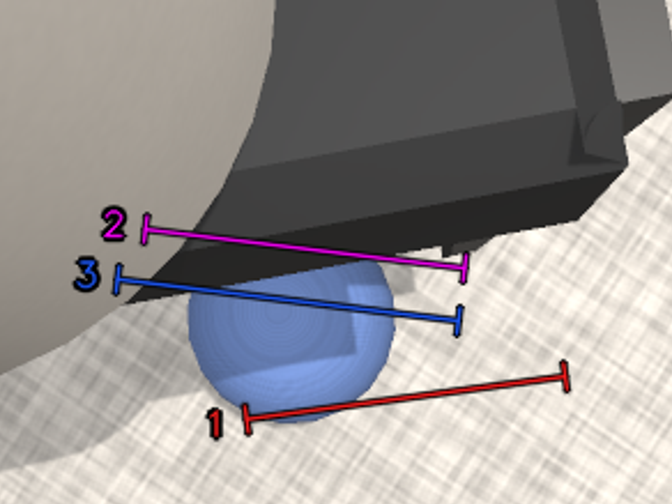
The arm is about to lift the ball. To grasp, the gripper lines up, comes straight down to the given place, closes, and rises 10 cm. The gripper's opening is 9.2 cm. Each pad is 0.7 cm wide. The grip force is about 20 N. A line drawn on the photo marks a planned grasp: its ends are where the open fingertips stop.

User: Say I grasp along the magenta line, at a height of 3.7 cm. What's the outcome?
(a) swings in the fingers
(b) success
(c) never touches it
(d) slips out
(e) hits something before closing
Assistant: d
